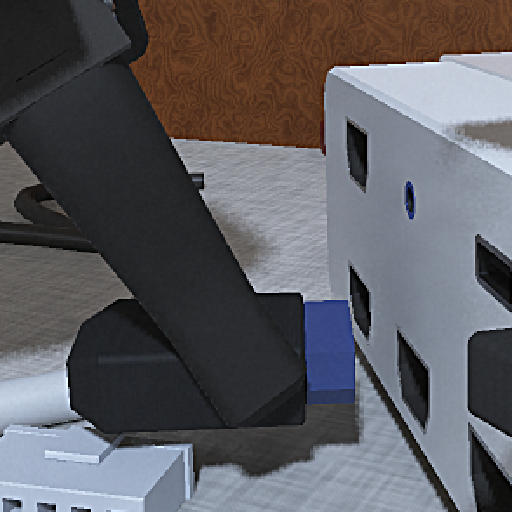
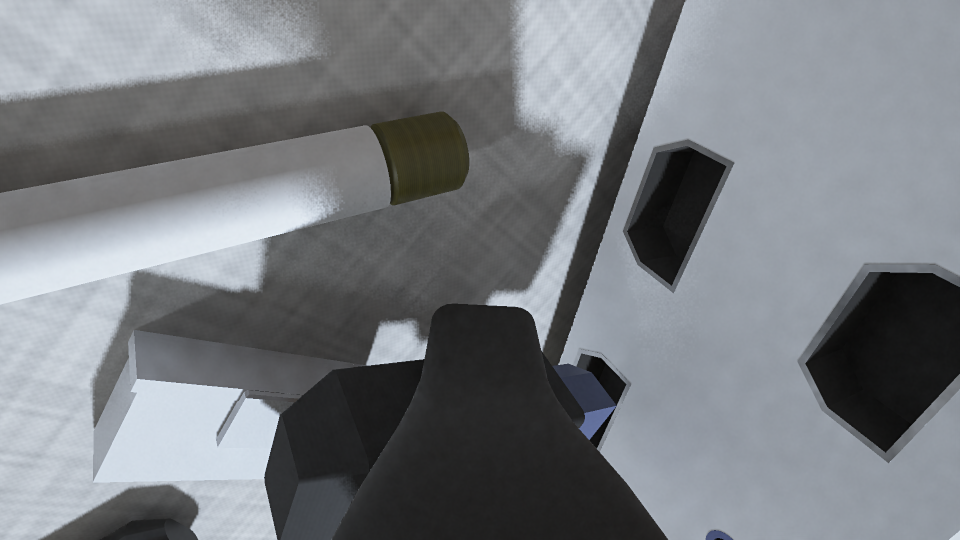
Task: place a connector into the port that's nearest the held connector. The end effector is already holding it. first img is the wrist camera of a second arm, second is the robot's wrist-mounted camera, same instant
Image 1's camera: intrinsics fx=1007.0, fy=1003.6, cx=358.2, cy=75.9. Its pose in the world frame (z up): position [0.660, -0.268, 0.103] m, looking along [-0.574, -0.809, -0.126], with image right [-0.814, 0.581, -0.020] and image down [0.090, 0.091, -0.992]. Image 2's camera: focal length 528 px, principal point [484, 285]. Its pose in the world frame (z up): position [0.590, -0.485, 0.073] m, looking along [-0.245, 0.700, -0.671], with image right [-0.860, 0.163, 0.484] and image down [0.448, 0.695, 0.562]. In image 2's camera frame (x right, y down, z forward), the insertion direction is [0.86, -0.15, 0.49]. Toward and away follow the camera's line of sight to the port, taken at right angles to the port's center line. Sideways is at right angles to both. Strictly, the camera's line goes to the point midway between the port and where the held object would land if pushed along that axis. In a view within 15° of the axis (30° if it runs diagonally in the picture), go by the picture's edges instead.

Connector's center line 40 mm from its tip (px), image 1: [118, 362]
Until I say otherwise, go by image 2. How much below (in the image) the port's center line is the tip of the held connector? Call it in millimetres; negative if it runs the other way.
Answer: 1
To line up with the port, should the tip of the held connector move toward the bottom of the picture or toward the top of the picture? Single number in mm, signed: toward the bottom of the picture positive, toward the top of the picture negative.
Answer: -1
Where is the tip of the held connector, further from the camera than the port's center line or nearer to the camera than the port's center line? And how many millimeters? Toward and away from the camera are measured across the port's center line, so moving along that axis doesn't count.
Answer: Nearer, 6 mm
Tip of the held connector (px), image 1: [352, 353]
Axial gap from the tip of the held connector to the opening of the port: 10 mm
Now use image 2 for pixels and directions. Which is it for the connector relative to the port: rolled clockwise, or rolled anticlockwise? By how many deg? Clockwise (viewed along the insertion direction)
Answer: Clockwise, 6.9°
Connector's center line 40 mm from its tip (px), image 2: [338, 466]
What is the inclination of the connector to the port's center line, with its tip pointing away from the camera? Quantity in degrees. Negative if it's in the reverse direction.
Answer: 8.1
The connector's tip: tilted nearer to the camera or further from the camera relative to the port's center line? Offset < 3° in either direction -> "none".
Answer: Further
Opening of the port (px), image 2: [590, 399]
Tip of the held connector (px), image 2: [569, 414]
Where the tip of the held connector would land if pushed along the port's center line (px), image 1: [405, 347]
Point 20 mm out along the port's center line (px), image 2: [500, 429]
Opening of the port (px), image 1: [412, 380]
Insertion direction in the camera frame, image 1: [0.97, -0.05, 0.22]
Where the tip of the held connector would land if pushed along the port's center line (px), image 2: [611, 399]
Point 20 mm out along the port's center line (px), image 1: [297, 394]
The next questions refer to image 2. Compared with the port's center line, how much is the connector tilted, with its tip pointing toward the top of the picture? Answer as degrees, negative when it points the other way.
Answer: -4.7
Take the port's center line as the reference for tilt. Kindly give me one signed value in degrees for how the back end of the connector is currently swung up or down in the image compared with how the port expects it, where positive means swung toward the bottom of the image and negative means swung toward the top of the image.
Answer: -4.7°
